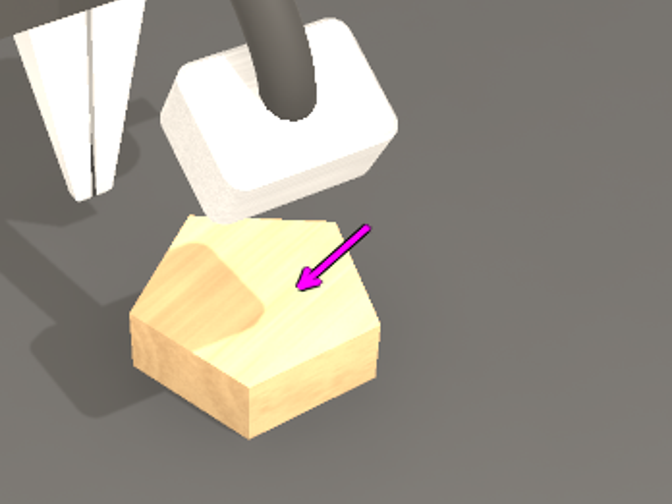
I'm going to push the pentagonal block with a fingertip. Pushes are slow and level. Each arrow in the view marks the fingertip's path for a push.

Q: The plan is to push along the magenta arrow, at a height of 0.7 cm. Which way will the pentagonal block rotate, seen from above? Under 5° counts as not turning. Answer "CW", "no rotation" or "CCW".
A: no rotation
